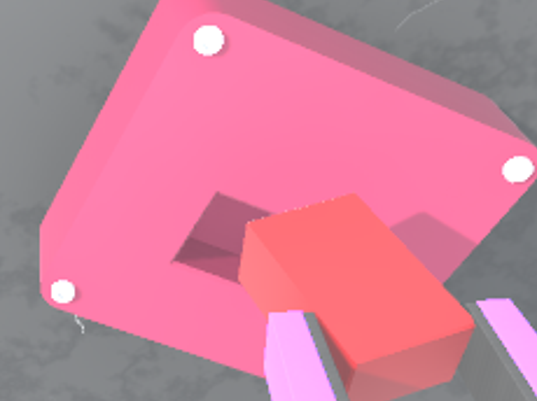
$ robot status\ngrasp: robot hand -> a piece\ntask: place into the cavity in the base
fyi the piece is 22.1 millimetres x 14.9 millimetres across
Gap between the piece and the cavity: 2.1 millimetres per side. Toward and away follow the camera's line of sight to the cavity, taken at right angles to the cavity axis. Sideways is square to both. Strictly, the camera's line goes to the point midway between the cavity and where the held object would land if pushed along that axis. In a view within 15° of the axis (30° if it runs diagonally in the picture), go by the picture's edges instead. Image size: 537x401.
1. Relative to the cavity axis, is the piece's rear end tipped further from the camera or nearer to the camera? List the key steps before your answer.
Leading end at (294, 235)
30 mm back along its center line: (388, 351)
If it were straight, that would be at (338, 340)
The difference has a component of 33.1 px further from the camera
At about 4.36 px/mm, that's 33.1 / 4.36 = 7.6 mm
Its rear end leans asin(7.6 / 30) = 15° that way, so its leading end points nearer to the camera
Answer: further

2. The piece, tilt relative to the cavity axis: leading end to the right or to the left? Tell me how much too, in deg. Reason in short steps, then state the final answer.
Leading end at (294, 235)
30 mm back along its center line: (388, 351)
If it were straight, that would be at (338, 340)
The difference has a component of 44.8 px to the right
At about 6.42 px/mm, that's 44.8 / 6.42 = 7.0 mm
Its rear end leans asin(7.0 / 30) = 13° that way, so its leading end points to the left
Answer: 13° left

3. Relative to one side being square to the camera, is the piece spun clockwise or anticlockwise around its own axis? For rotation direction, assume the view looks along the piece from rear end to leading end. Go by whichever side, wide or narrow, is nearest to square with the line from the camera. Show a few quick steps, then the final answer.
Across its leading end, its midline runs from (243, 249) to (343, 220)
Square to the camera, that would run from (248, 268) to (341, 200)
So it's rolled about 34° clockwise
Answer: clockwise

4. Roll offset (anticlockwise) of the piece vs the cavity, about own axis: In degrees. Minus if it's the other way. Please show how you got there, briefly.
Across its leading end, its midline runs from (243, 249) to (343, 220)
Matched to the cavity, that would run from (252, 228) to (333, 240)
So it's rolled about 28° anticlockwise
Answer: 28

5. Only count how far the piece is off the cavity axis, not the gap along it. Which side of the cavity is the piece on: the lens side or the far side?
the lens side

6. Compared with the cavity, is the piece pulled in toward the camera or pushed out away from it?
Pulled in
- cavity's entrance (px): (249, 249)
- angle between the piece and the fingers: 20°
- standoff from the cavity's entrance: 18.9 mm
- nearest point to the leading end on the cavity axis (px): (268, 304)
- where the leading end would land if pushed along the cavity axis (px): (271, 182)
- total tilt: 20°
